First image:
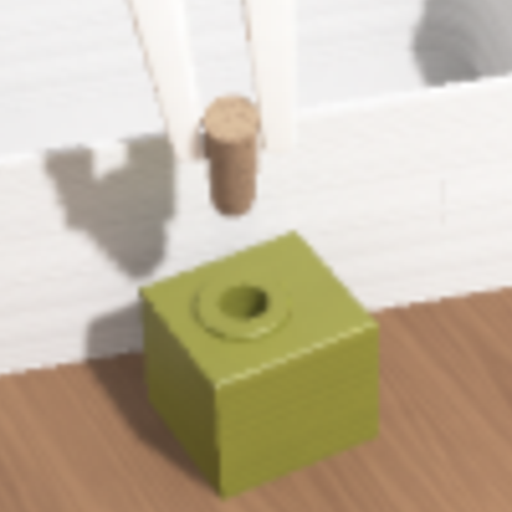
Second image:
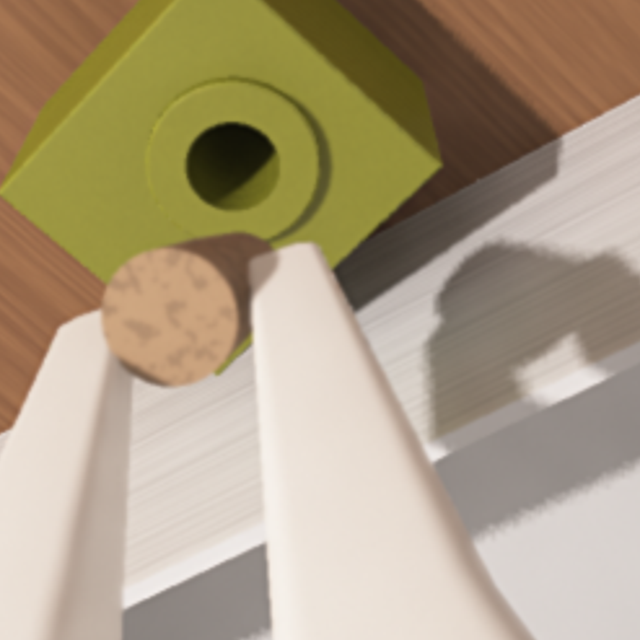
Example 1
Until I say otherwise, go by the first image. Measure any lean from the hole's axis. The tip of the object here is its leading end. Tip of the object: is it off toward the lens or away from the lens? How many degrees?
Away from the lens, 20°

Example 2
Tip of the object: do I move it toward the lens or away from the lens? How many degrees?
Toward the lens, 20°

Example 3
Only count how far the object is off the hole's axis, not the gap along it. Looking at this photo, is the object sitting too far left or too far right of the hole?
It's sitting too far left.

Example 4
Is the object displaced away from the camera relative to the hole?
Yes

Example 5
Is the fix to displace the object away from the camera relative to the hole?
No

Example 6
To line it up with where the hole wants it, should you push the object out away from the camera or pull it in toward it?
Pull in
